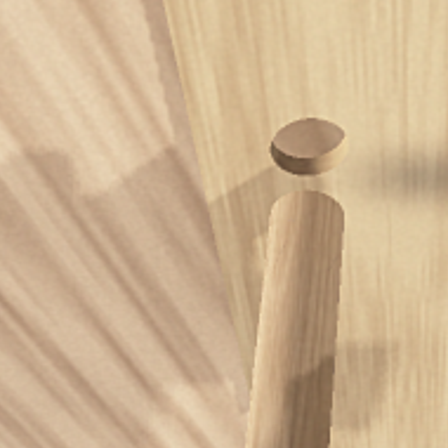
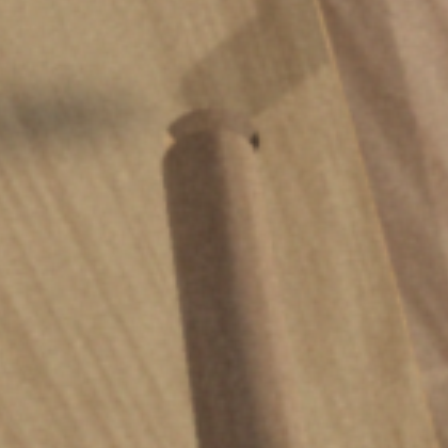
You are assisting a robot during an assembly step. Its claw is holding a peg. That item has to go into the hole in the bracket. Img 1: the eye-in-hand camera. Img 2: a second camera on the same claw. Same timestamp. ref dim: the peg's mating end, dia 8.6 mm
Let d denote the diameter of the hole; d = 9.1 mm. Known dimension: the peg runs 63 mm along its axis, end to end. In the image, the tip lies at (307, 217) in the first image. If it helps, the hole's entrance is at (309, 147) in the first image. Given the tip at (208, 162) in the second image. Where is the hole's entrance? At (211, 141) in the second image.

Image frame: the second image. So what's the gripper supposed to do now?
Swing the peg's back end 6 degrees left, pivoting on its tip. Move the peg 4.2 mm away from the camera. Then push it straight in.
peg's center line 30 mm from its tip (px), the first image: (288, 431)
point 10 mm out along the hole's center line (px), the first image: (313, 213)
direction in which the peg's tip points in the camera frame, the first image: [0.11, -0.86, 0.50]
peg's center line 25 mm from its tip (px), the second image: (242, 387)
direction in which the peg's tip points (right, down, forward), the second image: [-0.11, -0.85, 0.52]
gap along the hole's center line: 6.8 mm
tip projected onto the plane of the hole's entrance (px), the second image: (208, 110)
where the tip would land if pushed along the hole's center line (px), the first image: (305, 173)
